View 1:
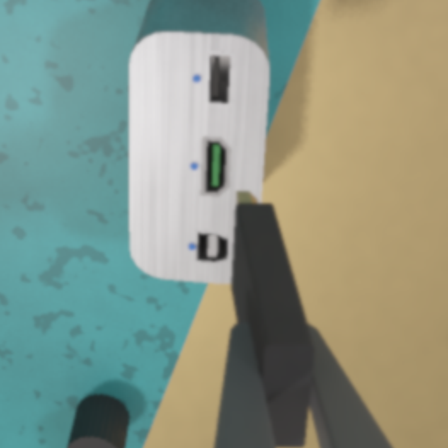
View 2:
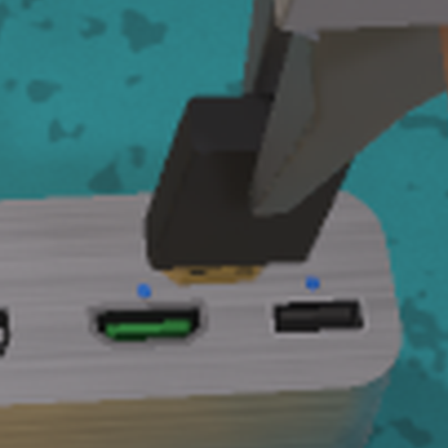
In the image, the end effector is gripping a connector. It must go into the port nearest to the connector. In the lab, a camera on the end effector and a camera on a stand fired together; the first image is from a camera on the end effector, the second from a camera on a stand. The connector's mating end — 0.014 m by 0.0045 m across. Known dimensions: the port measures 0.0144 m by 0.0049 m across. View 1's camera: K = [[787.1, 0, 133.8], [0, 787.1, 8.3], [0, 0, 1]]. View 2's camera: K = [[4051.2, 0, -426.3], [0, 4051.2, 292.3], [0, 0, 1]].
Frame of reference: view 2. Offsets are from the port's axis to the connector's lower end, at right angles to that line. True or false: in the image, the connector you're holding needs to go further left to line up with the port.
True
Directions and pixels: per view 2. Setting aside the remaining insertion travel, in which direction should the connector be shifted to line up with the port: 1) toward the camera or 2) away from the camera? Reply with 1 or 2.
2
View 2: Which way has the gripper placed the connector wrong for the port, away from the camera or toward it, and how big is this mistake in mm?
Toward the camera, 4.9 mm.
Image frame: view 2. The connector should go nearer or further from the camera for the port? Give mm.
Further, 4.9 mm.
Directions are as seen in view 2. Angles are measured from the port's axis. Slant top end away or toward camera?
away
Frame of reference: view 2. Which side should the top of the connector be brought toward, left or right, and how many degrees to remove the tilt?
Left, 3°
